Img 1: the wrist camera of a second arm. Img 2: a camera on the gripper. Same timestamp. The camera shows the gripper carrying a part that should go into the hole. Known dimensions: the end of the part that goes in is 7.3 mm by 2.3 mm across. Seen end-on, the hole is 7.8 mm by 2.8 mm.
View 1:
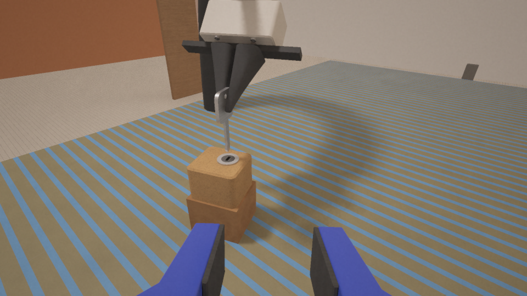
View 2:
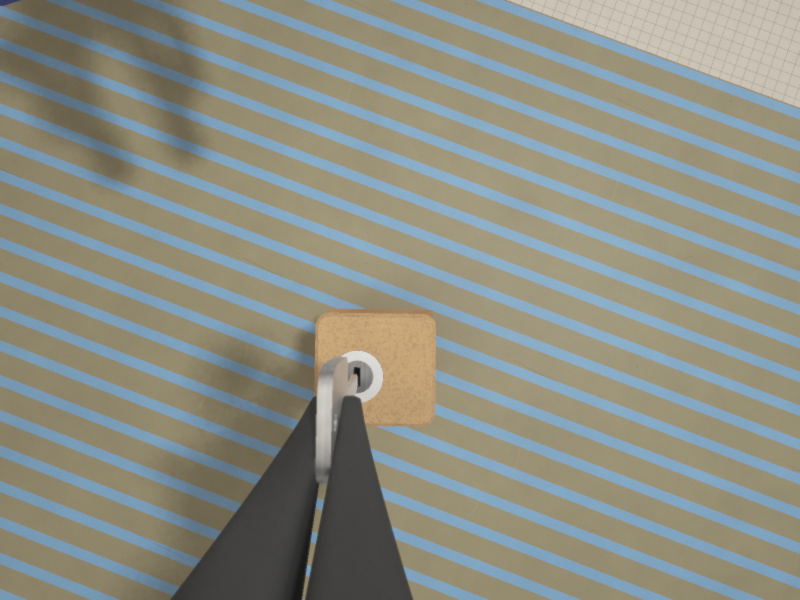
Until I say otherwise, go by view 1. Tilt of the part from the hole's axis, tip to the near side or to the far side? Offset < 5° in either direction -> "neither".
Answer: neither
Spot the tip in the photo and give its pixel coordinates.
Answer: (227,151)
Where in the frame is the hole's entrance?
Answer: (228,158)
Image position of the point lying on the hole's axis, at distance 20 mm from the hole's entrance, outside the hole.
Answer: (226,140)
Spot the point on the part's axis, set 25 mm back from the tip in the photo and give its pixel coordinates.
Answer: (225,127)
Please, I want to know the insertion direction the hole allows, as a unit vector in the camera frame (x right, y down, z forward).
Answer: [-0.01, 0.87, 0.48]
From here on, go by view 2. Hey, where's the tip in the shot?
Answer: (354,380)
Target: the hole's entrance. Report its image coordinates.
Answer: (357,376)
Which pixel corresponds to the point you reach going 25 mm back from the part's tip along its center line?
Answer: (345,395)
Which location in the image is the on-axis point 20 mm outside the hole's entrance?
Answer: (350,386)
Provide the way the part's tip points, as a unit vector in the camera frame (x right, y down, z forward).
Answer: [-0.01, 0.04, 1.00]
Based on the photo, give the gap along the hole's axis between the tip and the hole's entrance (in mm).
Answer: 8
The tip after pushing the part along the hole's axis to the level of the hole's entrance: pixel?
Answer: (357,376)
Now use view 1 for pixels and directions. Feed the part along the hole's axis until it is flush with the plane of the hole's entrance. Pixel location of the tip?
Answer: (228,158)
